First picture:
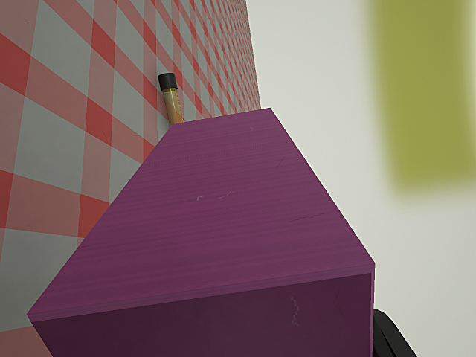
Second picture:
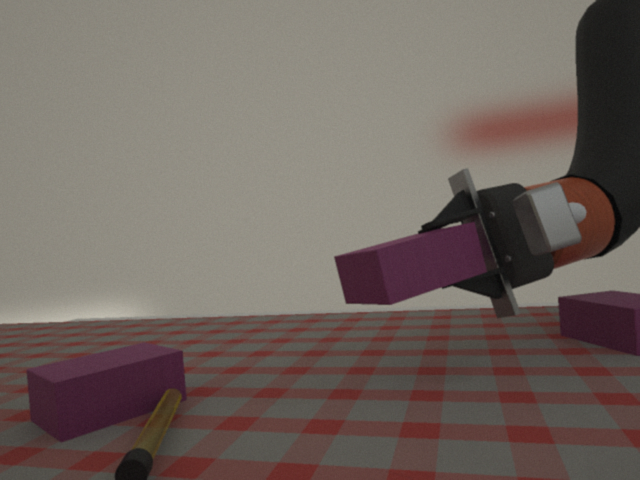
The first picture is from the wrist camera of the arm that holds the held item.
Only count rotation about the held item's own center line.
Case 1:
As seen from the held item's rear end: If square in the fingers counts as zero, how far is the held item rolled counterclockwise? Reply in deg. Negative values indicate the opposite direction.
+9
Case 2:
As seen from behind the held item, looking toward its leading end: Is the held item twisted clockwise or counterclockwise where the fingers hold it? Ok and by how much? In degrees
9 degrees counterclockwise
